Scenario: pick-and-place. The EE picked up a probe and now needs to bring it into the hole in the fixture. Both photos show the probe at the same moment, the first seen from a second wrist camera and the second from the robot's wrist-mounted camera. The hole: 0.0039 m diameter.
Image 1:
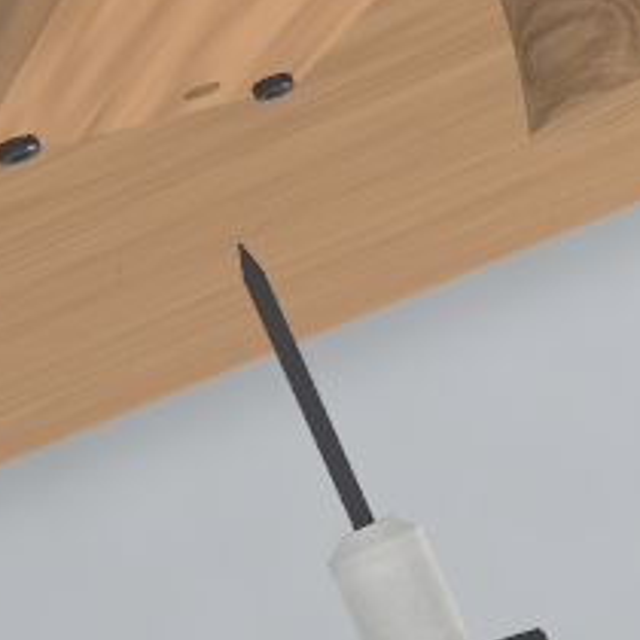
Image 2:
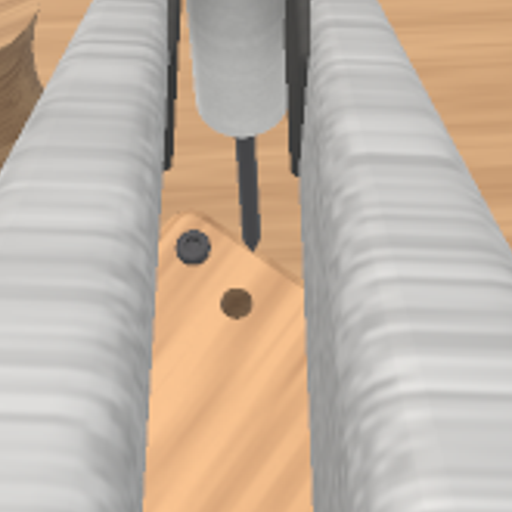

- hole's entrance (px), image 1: [201, 91]
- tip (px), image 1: [239, 243]
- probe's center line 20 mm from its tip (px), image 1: [324, 435]
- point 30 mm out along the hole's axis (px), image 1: [315, 383]
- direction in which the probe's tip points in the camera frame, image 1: [-0.41, -0.91, -0.01]
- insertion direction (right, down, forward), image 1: [-0.36, -0.93, -0.01]
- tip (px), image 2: [252, 251]
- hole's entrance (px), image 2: [236, 303]
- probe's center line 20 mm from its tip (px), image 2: [246, 157]
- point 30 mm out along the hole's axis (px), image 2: [238, 173]
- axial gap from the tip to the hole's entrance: 15.0 mm
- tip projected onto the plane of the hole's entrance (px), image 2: [250, 312]
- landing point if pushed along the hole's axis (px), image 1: [182, 96]

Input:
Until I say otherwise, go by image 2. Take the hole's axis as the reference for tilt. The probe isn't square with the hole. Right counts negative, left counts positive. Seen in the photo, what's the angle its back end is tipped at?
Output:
3°

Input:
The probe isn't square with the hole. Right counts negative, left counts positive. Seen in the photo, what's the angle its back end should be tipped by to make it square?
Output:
-3°

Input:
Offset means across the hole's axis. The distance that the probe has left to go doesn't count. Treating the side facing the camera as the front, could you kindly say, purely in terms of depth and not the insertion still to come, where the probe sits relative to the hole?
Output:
In front of it

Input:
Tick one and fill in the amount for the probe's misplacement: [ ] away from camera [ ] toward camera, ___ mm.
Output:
Toward camera, 1.1 mm

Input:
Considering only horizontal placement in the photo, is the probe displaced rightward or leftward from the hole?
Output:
It's displaced rightward.

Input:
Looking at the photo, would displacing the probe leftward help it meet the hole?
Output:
Yes
